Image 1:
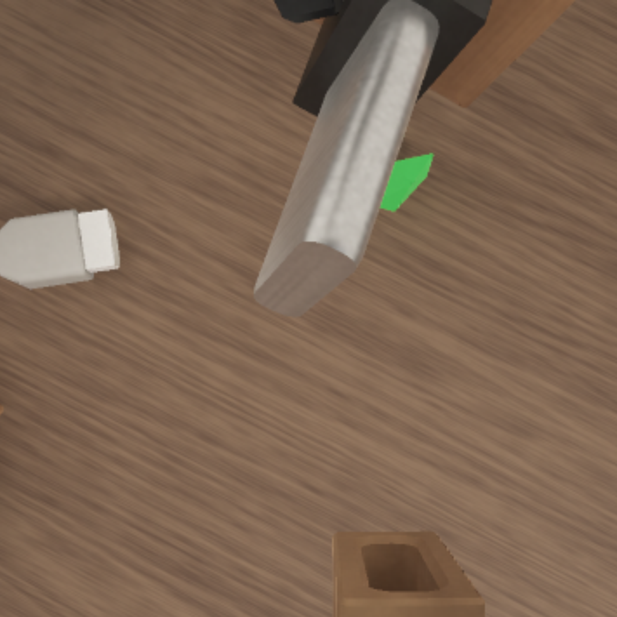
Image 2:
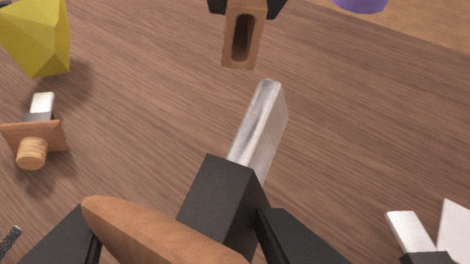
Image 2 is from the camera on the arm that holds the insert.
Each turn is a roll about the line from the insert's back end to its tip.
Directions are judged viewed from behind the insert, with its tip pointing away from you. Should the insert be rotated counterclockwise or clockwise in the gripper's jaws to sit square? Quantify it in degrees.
clockwise, 27°

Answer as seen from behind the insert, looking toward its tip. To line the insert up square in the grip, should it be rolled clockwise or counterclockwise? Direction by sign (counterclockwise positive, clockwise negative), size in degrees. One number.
-27

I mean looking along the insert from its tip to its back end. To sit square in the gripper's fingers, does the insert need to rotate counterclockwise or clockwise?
counterclockwise

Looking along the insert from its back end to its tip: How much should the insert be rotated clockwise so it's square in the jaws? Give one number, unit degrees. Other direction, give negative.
+27
